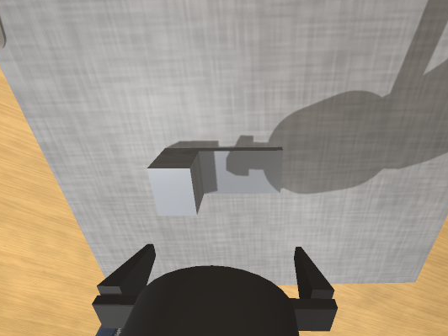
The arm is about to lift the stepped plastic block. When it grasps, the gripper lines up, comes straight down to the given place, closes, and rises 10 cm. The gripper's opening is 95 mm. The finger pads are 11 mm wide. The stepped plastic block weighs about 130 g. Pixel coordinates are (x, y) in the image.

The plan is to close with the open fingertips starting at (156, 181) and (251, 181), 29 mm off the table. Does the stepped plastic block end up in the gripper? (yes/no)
yes
